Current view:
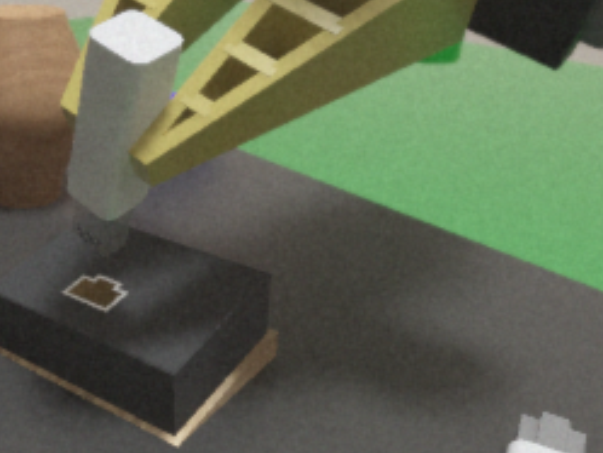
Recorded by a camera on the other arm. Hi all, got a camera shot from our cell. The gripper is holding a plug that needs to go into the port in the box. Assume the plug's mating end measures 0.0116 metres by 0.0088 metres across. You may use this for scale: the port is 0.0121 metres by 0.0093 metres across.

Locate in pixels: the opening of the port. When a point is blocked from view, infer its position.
(94, 292)
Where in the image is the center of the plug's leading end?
(97, 238)
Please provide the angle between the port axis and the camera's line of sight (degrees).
53°
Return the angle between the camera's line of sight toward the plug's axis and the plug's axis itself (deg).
43°
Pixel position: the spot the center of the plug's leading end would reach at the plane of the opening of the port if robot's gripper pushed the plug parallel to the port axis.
(102, 299)
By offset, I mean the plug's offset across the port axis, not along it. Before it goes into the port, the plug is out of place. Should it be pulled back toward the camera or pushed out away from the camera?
Pushed out
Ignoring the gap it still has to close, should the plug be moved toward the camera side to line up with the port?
No
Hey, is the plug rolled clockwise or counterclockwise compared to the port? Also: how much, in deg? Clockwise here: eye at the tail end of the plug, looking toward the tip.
Clockwise, 6°
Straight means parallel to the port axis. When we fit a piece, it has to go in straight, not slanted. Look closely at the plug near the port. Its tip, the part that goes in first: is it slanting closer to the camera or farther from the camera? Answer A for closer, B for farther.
B
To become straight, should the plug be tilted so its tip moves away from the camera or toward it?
It should be tilted so its tip moves toward the camera.
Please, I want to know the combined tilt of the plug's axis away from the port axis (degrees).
18°
